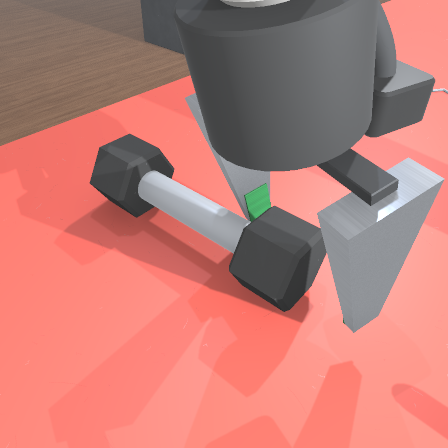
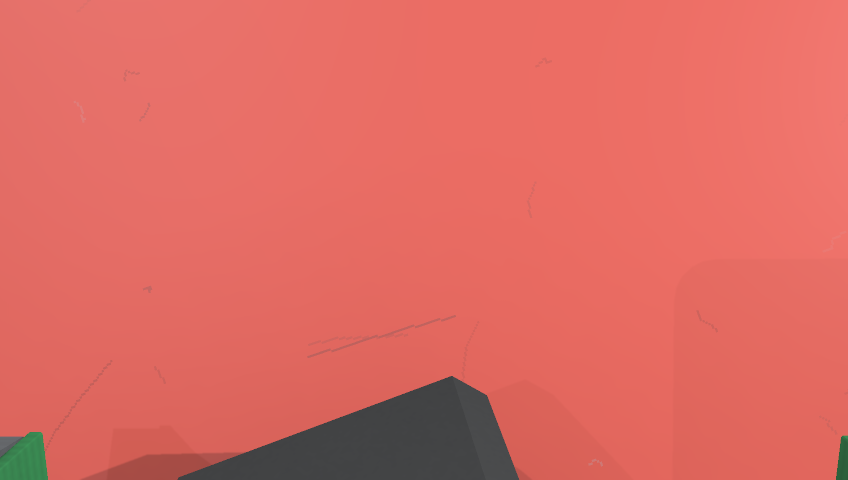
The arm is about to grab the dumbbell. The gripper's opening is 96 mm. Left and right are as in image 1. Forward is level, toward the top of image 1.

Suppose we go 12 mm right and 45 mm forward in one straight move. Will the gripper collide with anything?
No.
